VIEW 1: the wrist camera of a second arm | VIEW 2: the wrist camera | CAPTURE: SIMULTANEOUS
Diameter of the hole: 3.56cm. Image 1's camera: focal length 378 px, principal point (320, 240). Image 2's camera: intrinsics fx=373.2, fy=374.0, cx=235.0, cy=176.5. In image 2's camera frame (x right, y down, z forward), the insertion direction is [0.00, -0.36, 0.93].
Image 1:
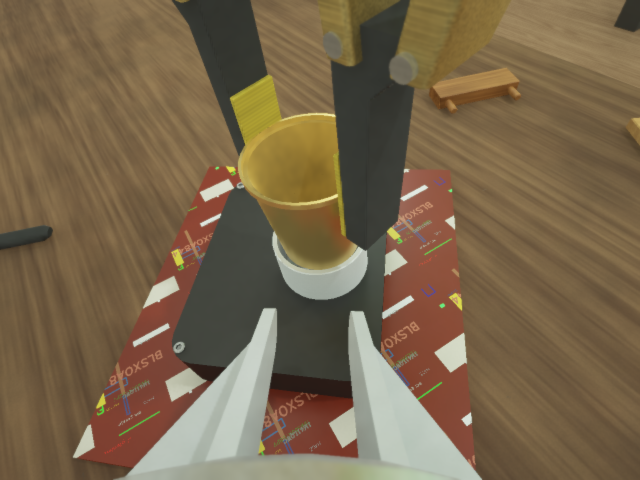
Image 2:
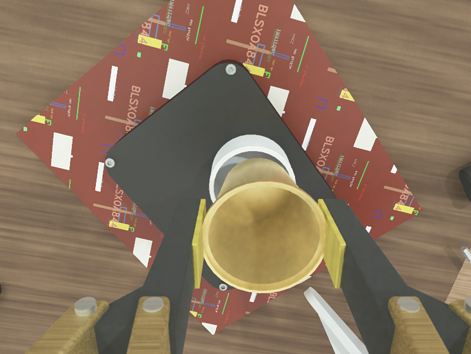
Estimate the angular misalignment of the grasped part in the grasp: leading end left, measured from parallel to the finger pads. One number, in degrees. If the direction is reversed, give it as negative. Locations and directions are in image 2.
0.0
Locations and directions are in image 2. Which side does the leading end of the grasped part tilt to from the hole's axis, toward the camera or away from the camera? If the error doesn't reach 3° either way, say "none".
none
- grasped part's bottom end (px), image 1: (320, 237)
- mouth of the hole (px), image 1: (318, 234)
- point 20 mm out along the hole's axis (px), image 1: (312, 201)
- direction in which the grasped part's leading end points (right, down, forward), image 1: [0.11, 0.61, 0.79]
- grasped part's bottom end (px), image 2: (257, 190)
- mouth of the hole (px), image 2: (252, 188)
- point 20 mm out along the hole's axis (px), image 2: (254, 207)
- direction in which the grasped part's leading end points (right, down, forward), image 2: [0.00, -0.36, 0.93]
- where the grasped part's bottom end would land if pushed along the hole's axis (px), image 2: (257, 190)
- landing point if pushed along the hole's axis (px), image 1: (321, 238)
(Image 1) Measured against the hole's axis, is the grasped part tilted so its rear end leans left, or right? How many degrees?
0.0°
